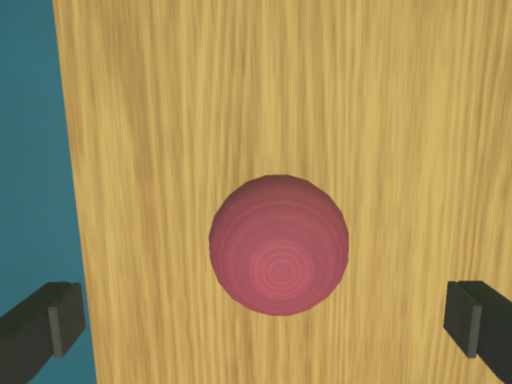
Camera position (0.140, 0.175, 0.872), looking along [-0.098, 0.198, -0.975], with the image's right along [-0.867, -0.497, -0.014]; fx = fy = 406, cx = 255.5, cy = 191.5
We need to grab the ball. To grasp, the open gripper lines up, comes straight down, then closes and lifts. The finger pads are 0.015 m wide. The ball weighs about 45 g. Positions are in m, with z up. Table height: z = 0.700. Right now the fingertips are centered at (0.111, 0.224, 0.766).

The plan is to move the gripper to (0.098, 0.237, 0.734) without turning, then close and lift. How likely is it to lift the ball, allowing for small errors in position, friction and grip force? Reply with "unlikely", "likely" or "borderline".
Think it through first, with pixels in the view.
Open fingertips: (139, 306) and (415, 306)
Their height above the table: 0.034 m
Way in: clear.
The fingers overlap it by 0.014 m from their tips.
They meet a corner or a slope.
That's too steep for friction to hold.
Answer: unlikely

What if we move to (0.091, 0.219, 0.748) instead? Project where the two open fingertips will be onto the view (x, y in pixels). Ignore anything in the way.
(169, 295) and (481, 294)
